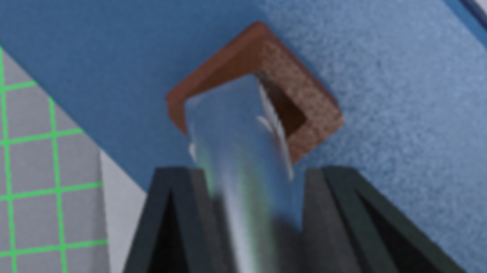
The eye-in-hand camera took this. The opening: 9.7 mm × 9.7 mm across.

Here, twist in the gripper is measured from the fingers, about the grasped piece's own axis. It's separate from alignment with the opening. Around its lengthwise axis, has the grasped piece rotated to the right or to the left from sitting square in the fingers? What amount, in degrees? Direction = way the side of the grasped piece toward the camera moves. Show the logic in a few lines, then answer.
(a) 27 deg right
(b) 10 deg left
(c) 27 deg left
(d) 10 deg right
Across its leading end, its midline runs from (199, 130) to (268, 102)
Square in the fingers, that would run from (196, 115) to (271, 116)
So it's rolled about 27° to the left
Answer: c
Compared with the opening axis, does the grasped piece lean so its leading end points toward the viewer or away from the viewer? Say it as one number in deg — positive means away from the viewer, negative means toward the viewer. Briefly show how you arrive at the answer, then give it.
If it were straight, the grasped piece would be seen about 25° from end-on
It's seen about 31° from end-on
Its tail end leans 31 - 25 = 6° away from the viewer, so its leading end points toward the viewer
Answer: -6
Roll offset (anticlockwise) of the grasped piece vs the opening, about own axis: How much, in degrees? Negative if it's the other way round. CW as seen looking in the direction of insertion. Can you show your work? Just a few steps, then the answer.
Across its leading end, its midline runs from (199, 130) to (268, 102)
Matched to the opening, that would run from (205, 137) to (262, 94)
So it's rolled about 17° clockwise
Answer: -17
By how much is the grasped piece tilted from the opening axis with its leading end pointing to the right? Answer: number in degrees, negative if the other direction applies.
1
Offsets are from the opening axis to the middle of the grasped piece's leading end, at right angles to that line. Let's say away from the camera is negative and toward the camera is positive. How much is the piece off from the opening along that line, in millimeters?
+3.2 mm
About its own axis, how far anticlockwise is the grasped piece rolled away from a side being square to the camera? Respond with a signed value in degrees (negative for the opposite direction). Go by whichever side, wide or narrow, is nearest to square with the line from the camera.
15
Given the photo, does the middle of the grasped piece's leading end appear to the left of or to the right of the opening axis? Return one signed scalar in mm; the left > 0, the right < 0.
2.6
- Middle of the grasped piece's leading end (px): (233, 116)
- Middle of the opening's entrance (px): (255, 117)
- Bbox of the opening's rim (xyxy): [200, 66, 311, 167]
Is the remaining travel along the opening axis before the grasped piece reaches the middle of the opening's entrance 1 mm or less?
No
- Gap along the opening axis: 5.1 mm
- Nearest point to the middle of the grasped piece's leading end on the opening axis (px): (260, 135)
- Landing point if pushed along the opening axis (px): (229, 99)
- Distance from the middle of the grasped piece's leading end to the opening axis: 4.1 mm
